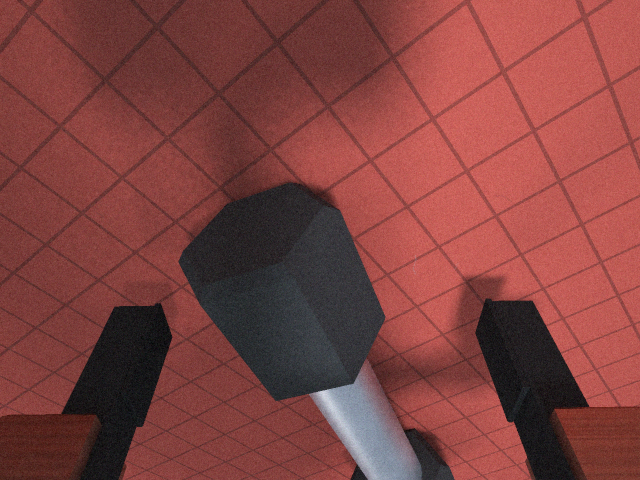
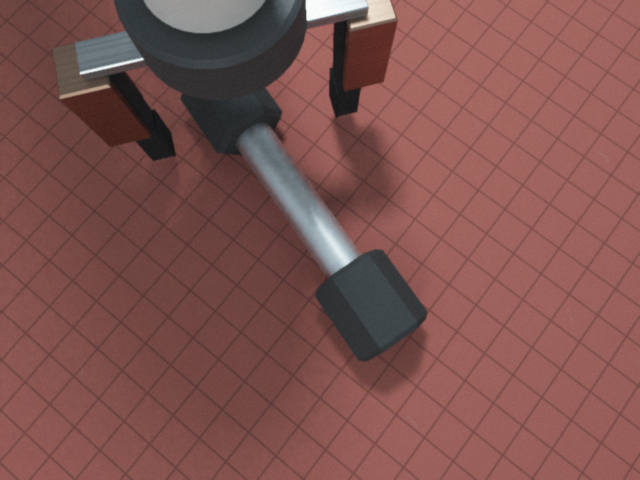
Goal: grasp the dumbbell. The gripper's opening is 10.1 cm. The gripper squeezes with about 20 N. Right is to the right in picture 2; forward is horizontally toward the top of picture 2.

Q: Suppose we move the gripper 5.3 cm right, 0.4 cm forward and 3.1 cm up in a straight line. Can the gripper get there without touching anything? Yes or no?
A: No
